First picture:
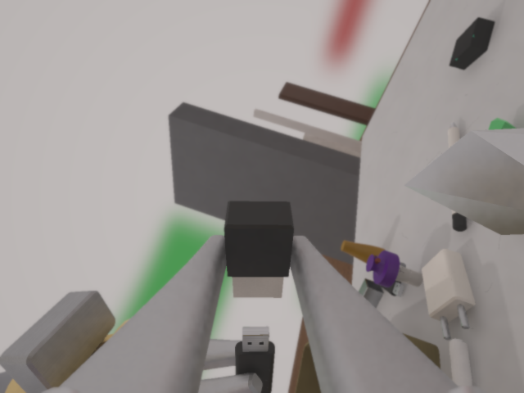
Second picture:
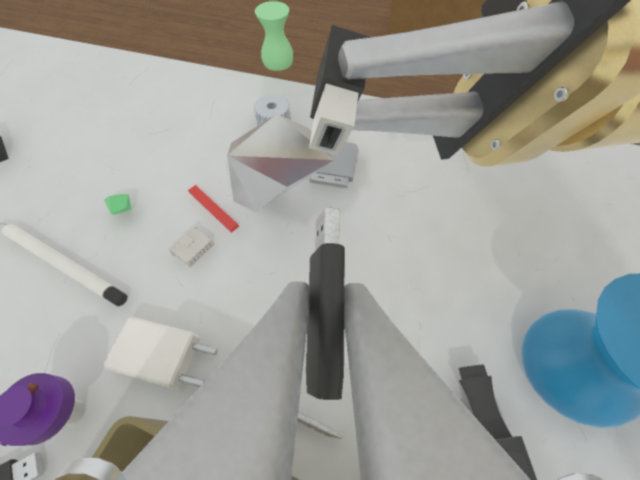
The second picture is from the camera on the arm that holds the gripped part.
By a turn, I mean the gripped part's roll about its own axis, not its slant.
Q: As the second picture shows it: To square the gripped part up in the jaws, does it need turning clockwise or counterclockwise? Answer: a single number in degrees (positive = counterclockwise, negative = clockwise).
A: 15
